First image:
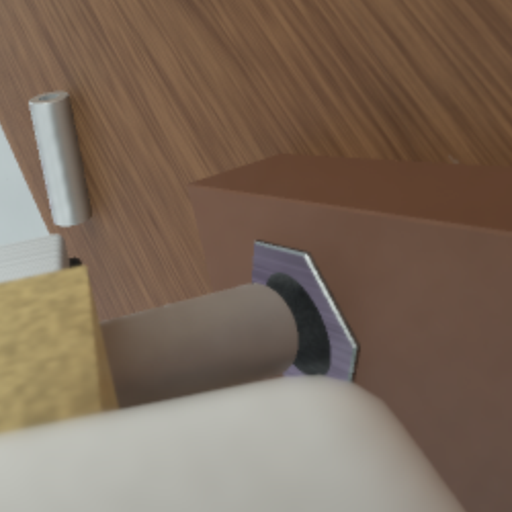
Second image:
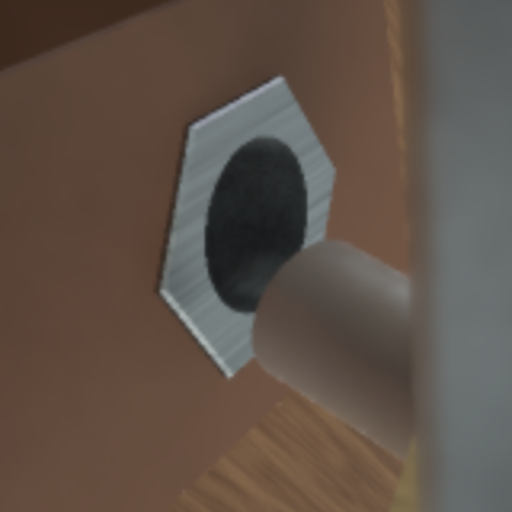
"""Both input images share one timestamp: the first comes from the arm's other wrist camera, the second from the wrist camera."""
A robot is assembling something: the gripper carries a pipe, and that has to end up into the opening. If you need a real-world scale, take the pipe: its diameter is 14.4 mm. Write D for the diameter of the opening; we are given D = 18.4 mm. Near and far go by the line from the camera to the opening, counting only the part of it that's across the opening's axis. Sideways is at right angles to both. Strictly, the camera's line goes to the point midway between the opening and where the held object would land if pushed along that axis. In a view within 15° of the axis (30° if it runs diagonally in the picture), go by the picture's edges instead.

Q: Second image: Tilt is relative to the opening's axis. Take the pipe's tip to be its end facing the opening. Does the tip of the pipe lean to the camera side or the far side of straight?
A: It leans to the far side, by 10°.

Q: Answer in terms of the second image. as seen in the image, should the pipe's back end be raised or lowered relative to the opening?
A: it should be raised.

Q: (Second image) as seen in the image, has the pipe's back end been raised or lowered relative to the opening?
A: it's been lowered.

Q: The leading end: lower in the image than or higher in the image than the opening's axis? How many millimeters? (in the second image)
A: 8 mm lower

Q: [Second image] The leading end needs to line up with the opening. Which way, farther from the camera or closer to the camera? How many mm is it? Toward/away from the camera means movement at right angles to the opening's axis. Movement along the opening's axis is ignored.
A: 4 mm farther
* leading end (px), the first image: [261, 329]
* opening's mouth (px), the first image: [296, 325]
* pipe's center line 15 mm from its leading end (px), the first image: [190, 350]
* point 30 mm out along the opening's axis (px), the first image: [136, 387]
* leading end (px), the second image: [310, 307]
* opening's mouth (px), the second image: [259, 224]
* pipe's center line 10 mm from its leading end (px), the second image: [381, 351]
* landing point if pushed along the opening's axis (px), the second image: [223, 295]
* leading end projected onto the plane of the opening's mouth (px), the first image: [315, 308]

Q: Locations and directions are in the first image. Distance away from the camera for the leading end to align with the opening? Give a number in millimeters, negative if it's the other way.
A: 9

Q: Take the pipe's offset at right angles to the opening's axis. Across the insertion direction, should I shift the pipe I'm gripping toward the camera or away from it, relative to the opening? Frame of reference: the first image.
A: I should shift it away from the camera.

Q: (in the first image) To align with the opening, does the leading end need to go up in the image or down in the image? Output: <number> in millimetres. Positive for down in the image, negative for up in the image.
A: 1

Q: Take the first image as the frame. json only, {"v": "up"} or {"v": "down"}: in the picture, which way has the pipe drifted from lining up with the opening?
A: {"v": "up"}
